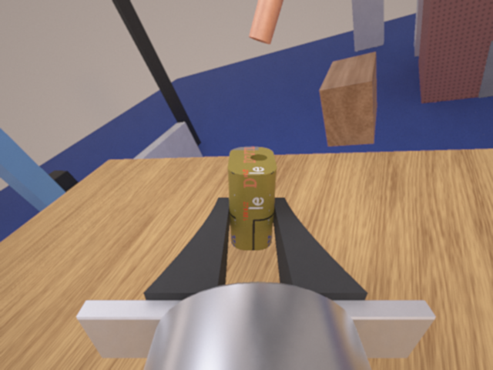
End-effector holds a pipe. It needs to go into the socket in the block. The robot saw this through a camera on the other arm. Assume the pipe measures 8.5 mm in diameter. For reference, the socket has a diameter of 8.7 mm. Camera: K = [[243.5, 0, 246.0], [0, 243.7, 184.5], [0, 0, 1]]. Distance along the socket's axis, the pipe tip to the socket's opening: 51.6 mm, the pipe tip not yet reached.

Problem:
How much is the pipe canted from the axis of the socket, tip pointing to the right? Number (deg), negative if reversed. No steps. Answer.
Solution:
-17
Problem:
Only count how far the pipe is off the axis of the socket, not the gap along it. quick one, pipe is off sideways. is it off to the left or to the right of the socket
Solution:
to the left
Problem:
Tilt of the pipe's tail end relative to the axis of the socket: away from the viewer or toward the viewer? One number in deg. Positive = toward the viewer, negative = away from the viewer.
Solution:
-4
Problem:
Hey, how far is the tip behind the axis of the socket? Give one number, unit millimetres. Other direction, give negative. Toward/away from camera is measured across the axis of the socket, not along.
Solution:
-12
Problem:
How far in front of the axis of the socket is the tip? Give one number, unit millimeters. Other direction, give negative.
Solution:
12
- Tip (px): [259, 40]
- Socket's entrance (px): [258, 157]
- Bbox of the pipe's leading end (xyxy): [248, 36, 270, 44]
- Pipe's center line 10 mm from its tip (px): [268, 9]
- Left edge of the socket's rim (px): [250, 157]
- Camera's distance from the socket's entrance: 12.7 cm
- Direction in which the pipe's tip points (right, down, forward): [-0.29, 0.86, 0.42]
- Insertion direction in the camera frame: [0.00, 0.87, 0.49]
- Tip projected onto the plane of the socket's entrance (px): [256, 167]
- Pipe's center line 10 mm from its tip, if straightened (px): [260, 7]
